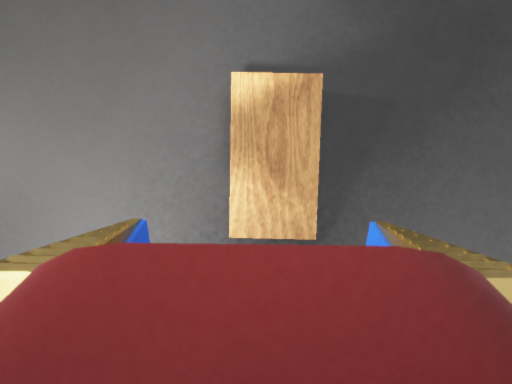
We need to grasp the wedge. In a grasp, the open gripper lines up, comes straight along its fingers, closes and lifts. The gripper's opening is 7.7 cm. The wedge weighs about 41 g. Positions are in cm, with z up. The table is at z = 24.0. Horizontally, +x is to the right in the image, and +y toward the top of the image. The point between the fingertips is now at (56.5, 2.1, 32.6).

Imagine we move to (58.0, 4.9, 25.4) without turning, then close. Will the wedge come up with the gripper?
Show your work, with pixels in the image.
Open fingertips: (219, 182) and (348, 183)
Their height above the table: 1.4 cm
Way in: clear.
Between the pads: nothing. They close 0.2 cm short of it.
Answer: No.

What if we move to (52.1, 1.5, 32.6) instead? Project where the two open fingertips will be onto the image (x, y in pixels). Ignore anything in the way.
(26, 251) and (243, 254)

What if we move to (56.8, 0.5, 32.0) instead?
(162, 277) and (372, 280)

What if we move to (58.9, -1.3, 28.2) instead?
(229, 300) and (388, 303)

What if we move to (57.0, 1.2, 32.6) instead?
(164, 261) and (384, 264)
